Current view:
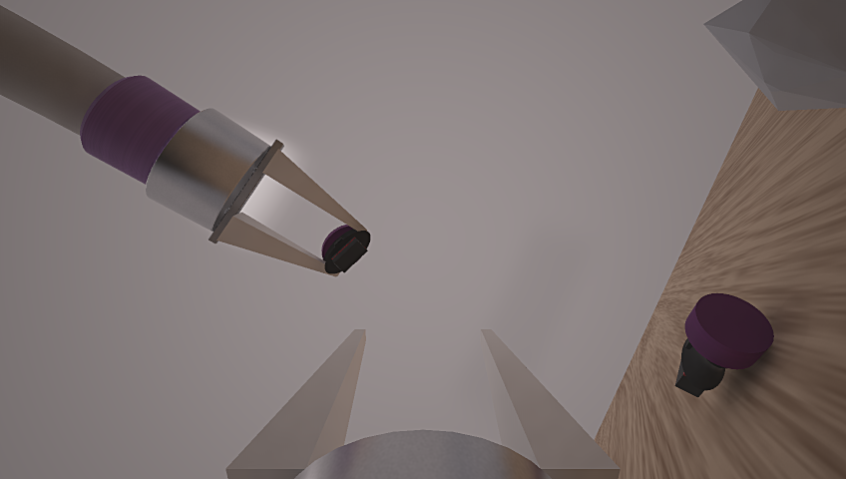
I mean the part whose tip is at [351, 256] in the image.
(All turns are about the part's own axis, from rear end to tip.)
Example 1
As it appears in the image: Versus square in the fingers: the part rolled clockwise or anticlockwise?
clockwise
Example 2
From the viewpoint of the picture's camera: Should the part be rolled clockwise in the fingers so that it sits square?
no
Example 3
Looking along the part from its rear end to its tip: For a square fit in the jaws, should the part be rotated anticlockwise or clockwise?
clockwise
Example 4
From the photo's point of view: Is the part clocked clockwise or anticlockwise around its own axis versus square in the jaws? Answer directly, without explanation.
clockwise
